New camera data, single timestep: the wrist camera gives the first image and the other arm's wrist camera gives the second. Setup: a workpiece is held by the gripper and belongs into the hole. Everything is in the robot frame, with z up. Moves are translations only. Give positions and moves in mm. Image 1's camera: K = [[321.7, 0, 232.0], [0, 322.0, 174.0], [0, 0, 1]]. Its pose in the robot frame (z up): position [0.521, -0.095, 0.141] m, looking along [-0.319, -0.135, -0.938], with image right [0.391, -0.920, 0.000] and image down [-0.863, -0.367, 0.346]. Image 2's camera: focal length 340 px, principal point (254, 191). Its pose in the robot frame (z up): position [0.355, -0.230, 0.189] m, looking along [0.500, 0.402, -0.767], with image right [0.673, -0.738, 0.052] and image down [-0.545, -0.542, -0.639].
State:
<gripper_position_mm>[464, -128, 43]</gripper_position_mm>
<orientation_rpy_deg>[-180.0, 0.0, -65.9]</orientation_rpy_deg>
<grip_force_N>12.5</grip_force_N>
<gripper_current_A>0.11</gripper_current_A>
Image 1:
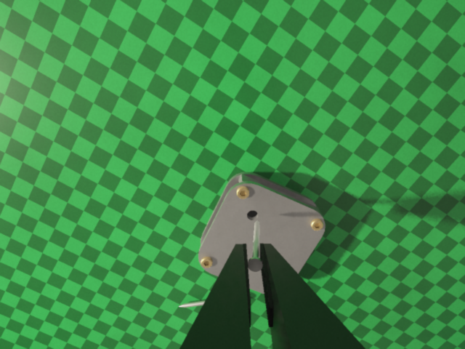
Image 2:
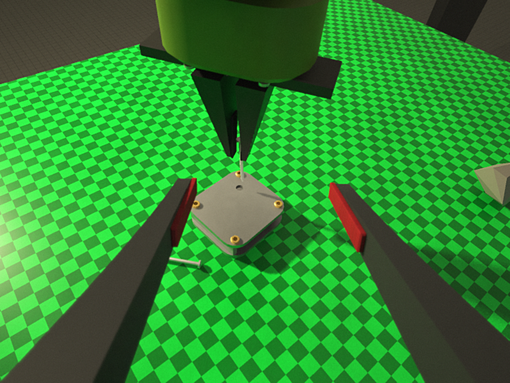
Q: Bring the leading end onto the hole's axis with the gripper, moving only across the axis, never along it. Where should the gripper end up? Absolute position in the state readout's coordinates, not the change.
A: [463, -127, 43]
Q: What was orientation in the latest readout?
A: [-180.0, 0.0, -65.9]
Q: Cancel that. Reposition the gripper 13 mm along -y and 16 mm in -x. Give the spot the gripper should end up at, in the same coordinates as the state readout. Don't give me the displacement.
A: [448, -141, 43]
